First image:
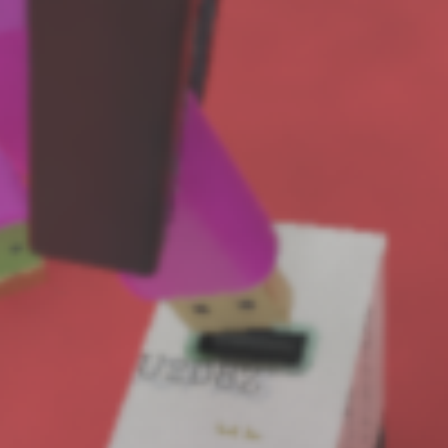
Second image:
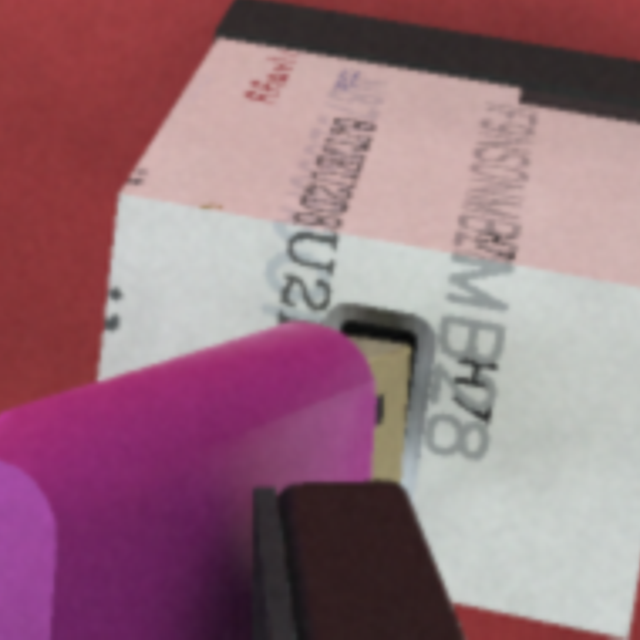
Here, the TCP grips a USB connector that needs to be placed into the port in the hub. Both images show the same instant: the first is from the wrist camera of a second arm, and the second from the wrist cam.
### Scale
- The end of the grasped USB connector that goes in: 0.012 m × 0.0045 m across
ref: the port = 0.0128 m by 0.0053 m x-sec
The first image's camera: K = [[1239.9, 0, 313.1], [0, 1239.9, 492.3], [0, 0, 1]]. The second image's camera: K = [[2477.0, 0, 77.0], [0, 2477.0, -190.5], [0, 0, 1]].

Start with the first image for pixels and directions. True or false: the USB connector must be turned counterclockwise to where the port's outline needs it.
False

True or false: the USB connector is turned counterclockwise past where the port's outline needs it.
True

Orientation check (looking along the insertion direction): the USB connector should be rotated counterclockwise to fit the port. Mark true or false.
False

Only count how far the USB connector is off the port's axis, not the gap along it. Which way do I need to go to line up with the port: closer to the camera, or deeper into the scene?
Closer to the camera.

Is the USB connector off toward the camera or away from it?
away

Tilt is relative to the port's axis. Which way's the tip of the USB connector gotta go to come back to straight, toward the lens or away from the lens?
Toward

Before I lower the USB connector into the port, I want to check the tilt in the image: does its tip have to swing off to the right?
No
